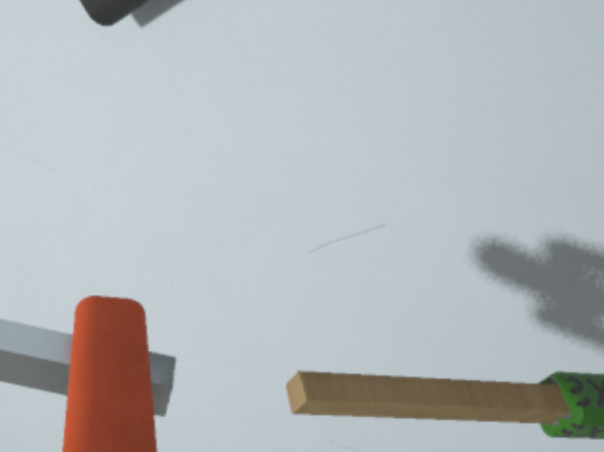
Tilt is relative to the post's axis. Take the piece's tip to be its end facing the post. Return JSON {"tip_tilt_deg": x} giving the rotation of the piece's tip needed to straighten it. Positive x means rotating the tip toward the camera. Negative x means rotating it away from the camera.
{"tip_tilt_deg": -12}
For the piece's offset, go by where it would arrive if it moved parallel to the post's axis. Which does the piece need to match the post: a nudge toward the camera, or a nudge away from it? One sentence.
It needs a nudge toward the camera.
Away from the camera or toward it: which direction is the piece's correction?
Toward the camera.
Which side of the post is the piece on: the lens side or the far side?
the far side
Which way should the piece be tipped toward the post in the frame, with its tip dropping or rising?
rising
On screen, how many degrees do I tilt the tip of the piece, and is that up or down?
10°, up
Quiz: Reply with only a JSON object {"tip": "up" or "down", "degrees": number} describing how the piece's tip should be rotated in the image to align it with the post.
{"tip": "up", "degrees": 10}
